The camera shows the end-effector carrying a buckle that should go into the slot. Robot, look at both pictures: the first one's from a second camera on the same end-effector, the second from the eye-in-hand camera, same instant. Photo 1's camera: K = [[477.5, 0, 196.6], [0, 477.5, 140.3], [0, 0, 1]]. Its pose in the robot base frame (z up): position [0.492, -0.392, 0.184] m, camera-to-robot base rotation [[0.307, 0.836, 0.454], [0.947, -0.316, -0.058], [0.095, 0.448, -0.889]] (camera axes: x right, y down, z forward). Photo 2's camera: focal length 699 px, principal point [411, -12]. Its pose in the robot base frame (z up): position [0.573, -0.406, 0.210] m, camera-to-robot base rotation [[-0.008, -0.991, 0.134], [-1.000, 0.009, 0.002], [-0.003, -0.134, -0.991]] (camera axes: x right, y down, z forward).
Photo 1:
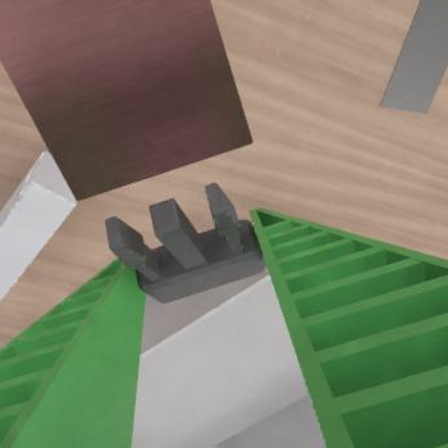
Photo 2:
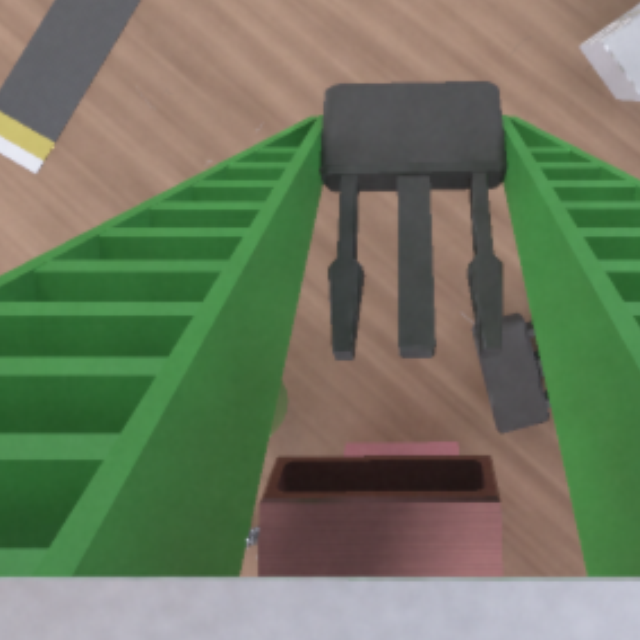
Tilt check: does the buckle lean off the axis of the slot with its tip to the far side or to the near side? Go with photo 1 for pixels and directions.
Near side
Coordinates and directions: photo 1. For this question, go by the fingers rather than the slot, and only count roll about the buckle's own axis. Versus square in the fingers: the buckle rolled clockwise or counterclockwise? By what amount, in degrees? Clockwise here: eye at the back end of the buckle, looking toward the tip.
0.5 deg clockwise
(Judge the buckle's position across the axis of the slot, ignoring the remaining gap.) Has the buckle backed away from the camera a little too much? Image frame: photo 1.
Yes
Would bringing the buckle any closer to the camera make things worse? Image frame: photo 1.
No
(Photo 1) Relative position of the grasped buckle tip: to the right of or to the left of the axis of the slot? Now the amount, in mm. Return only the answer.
4 mm left
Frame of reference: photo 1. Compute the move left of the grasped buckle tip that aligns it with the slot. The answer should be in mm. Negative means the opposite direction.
-4
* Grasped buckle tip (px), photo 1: [163, 215]
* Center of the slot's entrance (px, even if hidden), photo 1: [163, 158]
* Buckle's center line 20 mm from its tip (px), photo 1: [191, 249]
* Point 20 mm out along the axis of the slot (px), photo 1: [202, 253]
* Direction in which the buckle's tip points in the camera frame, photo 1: [-0.23, -0.49, -0.84]
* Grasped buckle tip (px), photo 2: [417, 354]
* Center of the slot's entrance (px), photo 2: [382, 475]
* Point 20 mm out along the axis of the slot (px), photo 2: [381, 299]
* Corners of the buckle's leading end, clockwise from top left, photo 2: [331, 351], [502, 347], [498, 357], [336, 361]
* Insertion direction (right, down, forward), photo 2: [0.01, 0.99, -0.13]
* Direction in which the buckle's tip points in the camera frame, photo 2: [0.02, 0.78, -0.62]
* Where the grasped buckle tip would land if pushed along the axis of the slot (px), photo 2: [418, 460]
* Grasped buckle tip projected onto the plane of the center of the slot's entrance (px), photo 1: [137, 156]
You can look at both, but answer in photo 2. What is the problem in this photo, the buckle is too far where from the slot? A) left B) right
B
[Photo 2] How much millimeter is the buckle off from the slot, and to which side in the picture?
4 mm to the right
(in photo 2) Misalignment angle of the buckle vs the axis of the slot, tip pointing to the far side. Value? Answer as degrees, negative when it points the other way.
-30.7
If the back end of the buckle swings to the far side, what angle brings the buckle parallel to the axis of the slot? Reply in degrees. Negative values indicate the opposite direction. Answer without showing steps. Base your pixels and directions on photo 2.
-30.7
